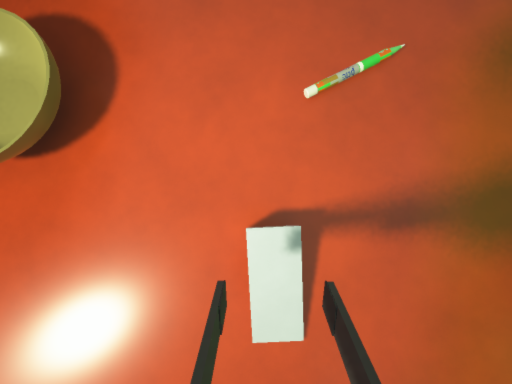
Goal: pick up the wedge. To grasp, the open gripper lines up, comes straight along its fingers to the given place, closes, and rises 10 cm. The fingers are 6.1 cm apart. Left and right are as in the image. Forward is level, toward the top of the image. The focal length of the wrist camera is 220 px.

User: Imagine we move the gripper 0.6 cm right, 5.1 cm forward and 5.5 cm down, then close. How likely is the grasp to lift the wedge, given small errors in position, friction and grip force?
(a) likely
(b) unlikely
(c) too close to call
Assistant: c

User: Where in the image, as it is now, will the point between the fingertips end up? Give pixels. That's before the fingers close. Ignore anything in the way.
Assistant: [276, 214]

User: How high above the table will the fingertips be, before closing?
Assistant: 2.3 cm
